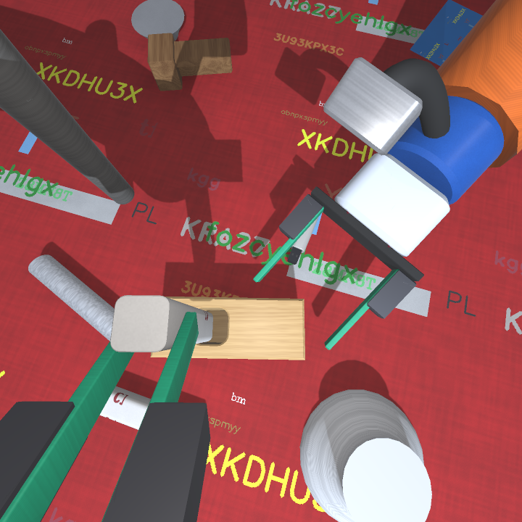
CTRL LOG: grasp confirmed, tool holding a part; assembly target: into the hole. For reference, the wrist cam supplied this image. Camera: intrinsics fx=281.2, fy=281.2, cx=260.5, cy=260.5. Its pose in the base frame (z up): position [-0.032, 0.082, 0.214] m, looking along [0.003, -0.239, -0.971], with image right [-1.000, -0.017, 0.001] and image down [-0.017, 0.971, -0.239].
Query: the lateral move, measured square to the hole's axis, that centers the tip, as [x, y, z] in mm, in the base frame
[-2.2, -0.9, 0.0]
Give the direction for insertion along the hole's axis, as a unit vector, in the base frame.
[0.00, 0.00, -1.00]
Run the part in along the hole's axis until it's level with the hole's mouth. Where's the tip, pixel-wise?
(206, 327)
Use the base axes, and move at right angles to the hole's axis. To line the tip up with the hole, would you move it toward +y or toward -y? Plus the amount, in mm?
-y, 1 mm
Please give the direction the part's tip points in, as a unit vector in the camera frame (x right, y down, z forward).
[0.00, 0.24, 0.97]
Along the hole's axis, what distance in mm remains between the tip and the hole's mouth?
Can't tell exactly when looking along the axis: about 20 to 41 mm. A side view would settle it.
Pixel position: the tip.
(198, 326)
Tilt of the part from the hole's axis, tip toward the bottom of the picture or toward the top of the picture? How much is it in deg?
0.0°
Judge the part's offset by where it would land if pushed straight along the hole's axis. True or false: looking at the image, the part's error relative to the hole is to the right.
False
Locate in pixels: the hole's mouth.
(209, 325)
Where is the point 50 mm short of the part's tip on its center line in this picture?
(172, 325)
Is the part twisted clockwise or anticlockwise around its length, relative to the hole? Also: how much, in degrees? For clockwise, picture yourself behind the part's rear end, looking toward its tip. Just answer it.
Anticlockwise, 0.5°
